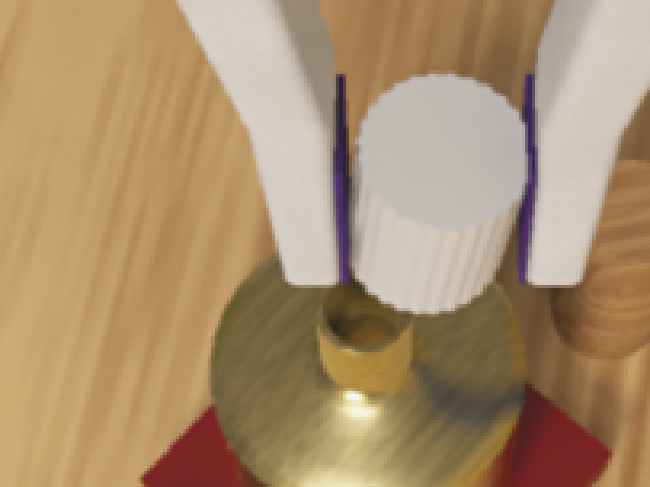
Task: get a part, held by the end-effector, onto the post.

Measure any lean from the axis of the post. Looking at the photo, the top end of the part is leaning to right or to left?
right

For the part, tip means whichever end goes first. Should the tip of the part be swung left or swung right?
It should be swung right.

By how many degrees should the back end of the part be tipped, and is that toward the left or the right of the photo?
6°, toward the left.

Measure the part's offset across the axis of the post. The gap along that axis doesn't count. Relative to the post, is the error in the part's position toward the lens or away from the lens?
Toward the lens

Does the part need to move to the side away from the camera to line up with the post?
Yes

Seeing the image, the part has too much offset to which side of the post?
The right

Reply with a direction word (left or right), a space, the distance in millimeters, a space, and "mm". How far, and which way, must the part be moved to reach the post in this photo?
left 8.6 mm
